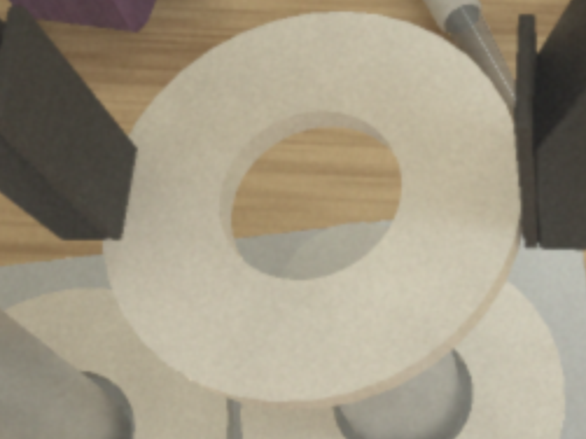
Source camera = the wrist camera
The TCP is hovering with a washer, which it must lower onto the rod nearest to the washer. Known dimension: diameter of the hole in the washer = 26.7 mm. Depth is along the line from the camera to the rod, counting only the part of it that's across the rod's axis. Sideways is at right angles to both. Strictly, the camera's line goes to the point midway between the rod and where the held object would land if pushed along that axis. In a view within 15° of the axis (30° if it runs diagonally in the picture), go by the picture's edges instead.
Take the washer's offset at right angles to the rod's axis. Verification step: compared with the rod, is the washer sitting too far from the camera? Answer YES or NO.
YES
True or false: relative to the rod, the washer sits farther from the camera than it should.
True
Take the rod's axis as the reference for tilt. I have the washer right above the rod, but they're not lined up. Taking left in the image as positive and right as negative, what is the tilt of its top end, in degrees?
6°
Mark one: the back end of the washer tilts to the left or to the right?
left
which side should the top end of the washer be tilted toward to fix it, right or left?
right
